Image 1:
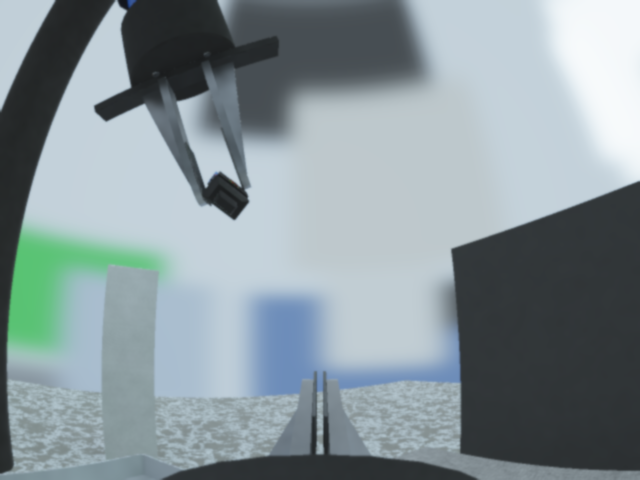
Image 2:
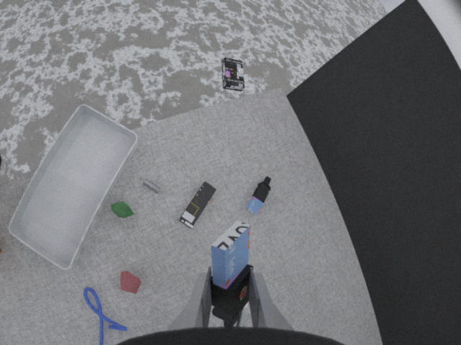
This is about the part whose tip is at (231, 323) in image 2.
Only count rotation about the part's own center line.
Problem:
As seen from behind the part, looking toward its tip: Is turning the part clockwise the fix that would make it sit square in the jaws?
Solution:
no
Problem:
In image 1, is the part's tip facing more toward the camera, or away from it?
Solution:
toward
